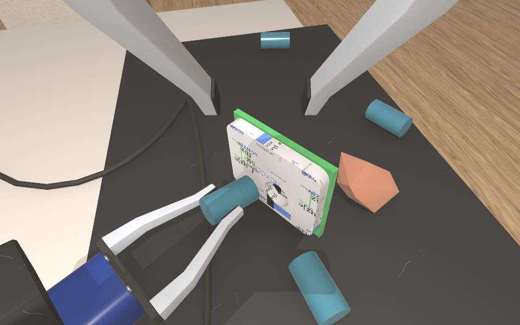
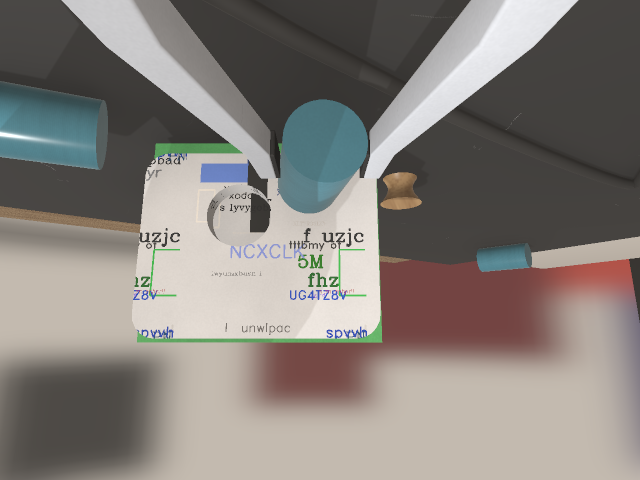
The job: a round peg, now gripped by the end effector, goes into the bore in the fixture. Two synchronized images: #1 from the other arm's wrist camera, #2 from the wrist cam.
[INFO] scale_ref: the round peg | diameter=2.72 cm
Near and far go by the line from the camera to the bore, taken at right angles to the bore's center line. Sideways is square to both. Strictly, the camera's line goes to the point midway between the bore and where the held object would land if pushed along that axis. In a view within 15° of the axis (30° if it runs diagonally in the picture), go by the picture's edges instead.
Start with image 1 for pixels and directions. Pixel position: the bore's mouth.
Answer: [276, 194]
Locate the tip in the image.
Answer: [250, 187]
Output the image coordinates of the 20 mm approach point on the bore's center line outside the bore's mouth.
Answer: [261, 207]
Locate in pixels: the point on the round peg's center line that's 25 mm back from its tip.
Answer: [229, 199]
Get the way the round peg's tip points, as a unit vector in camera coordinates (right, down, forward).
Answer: [0.78, -0.41, 0.47]
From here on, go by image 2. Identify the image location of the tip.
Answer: [308, 183]
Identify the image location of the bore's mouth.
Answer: [239, 214]
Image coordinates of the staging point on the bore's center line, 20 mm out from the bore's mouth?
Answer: [228, 200]
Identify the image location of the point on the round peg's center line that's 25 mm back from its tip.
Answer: [315, 165]
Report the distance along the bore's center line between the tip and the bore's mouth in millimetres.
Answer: 3.5 mm
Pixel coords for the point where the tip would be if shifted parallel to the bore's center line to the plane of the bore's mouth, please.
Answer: [308, 186]
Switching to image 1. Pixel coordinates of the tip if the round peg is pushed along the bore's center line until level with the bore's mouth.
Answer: [253, 185]
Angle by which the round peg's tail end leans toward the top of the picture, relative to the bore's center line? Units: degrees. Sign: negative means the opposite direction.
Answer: 9
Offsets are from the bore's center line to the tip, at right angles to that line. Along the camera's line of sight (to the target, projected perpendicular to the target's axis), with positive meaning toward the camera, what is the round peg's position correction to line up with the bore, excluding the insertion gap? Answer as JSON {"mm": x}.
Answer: {"mm": 26.5}
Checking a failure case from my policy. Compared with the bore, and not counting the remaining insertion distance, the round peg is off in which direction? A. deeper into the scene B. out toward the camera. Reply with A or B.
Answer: A
